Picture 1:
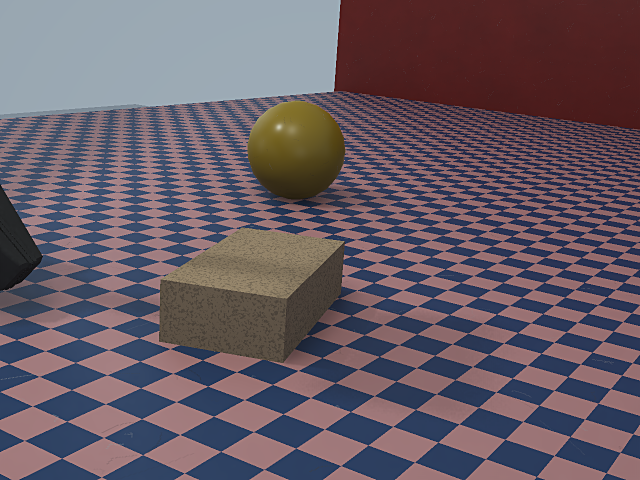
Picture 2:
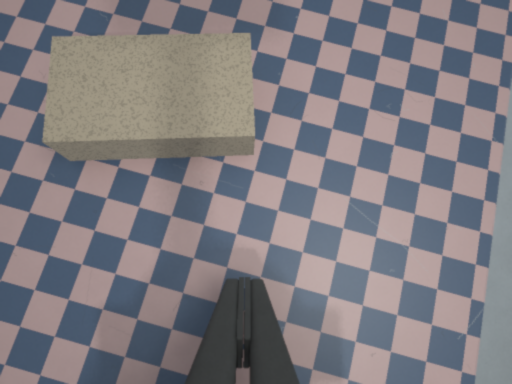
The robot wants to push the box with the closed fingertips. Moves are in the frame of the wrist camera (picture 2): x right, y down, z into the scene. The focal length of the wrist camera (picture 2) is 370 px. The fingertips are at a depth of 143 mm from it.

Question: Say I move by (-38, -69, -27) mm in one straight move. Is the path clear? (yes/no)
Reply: yes

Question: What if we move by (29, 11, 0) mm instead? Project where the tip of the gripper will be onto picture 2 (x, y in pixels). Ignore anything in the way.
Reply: (318, 320)

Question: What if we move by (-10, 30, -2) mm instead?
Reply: (218, 371)

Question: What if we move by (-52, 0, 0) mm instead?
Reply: (108, 291)
